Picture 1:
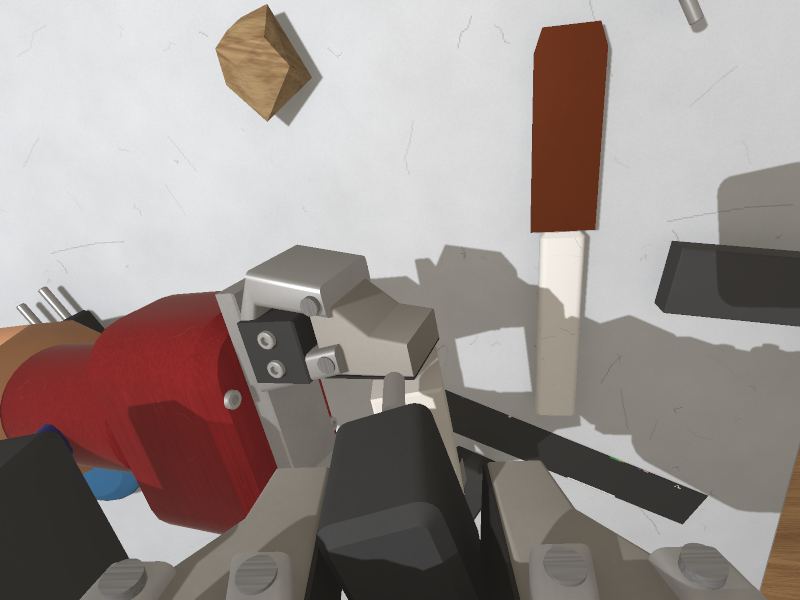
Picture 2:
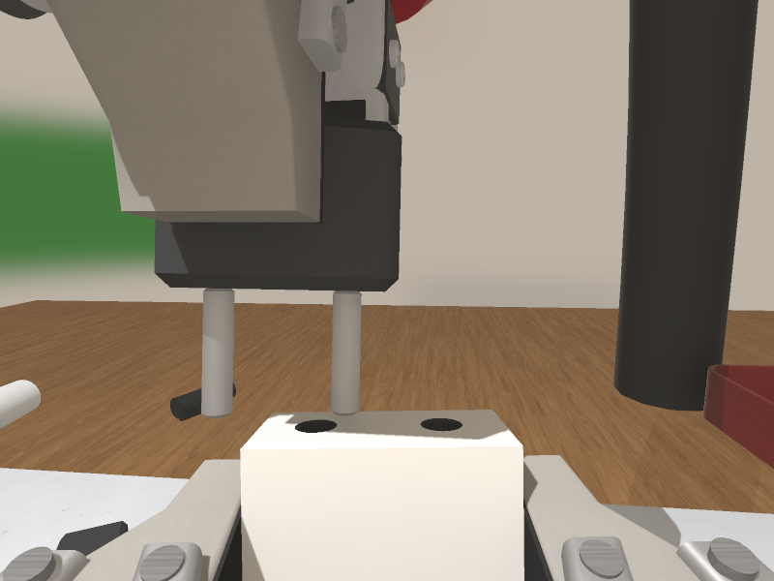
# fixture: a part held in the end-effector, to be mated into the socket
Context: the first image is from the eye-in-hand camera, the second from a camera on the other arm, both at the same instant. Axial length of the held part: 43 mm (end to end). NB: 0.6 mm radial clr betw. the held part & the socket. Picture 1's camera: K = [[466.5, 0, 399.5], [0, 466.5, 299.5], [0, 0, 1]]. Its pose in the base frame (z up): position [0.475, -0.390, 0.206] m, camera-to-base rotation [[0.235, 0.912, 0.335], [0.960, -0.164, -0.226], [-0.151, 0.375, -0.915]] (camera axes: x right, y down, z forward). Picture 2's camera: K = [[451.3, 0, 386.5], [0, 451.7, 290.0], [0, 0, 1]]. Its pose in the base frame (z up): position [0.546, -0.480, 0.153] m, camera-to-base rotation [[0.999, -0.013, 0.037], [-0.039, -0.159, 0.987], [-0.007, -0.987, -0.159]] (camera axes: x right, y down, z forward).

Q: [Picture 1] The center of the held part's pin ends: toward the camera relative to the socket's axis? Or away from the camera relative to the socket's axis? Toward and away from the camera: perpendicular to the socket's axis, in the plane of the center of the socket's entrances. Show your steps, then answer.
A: Picture 1: tip at (409, 415), socket at (420, 464)
Picture 2: tip at (282, 413), socket at (378, 425)
Let g be the gap along the axis, d the offset away from picture 1's camera, and s the offset to the right in picture 1
s ≈ -2.2 mm
In picture 1 it looks -10.0 mm out along the axis: 0.64 g + 0.77 d + 0.01 s = -10.0
In picture 2 it looks 1.9 mm out along the axis: 0.95 g - 0.05 d + 0.29 s = 1.9
Solving: g = 1.9 mm, d = -14.5 mm
So: Toward

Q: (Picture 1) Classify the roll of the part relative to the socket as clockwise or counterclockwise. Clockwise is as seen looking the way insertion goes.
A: Counterclockwise

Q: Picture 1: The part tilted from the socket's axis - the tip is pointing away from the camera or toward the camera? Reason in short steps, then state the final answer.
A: Tip at (409, 415)
30 mm back along its center line: (412, 532)
If it were straight, that would be at (410, 527)
The difference has a component of 5.0 px away from the camera
At about 4.93 px/mm, that's 5.0 / 4.93 = 1.0 mm
Its tail end leans asin(1.0 / 30) = 2° that way, so its tip points toward the camera
So: Toward

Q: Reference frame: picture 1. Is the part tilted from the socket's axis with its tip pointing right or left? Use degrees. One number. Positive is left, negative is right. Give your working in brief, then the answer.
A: Tip at (409, 415)
30 mm back along its center line: (412, 532)
If it were straight, that would be at (410, 527)
The difference has a component of 1.4 px right
At about 6.42 px/mm, that's 1.4 / 6.42 = 0.2 mm
Its tail end leans asin(0.2 / 30) = 0° that way
So: 0

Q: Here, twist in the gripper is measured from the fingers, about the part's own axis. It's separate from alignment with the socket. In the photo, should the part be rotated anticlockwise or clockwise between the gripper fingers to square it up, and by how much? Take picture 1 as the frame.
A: It should be rotated 17° clockwise between the fingers.

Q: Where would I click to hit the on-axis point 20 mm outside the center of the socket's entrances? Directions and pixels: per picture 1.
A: (424, 535)

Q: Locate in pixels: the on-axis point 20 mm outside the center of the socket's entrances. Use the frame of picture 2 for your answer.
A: (377, 293)

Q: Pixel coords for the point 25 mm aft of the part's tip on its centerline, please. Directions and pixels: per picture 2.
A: (285, 249)

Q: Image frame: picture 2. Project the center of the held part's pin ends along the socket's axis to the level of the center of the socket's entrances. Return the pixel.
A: (282, 426)

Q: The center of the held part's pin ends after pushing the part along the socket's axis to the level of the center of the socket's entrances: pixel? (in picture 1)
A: (409, 410)
